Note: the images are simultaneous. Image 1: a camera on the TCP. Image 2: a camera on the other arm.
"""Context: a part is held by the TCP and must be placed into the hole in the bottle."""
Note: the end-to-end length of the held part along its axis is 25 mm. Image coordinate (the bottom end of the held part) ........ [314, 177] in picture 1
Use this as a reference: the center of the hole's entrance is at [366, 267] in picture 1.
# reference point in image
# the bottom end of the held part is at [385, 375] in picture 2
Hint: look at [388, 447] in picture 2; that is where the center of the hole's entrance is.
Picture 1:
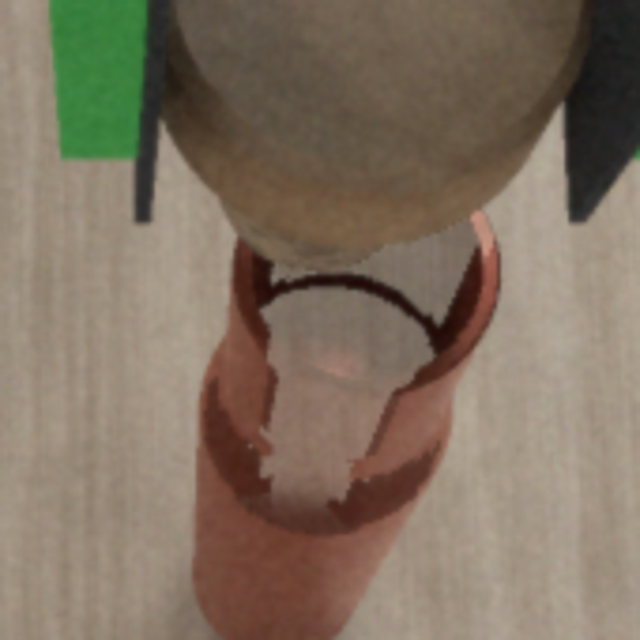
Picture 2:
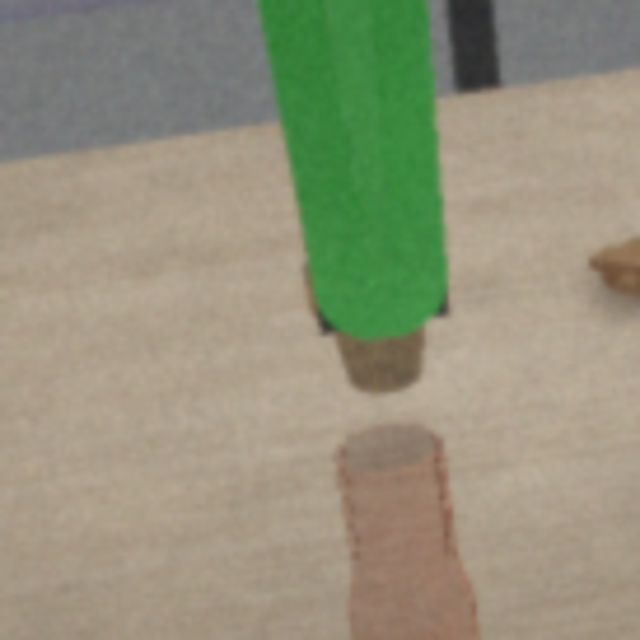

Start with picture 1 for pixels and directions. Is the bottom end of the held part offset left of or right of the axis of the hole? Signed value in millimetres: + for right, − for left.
-5.4

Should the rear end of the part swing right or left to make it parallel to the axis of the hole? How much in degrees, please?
3.1° left

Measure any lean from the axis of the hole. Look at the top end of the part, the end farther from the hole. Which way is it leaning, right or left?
Right
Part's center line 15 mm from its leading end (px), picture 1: [347, 70]
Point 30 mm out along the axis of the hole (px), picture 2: [368, 306]
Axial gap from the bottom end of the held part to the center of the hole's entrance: 13.0 mm
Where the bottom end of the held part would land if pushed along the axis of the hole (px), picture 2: [394, 434]
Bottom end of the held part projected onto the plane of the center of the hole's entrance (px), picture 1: [301, 249]

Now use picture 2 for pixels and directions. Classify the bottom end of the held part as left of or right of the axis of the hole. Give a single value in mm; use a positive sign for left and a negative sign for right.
-1.4

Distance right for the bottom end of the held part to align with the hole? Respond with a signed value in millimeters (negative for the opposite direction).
-1.4
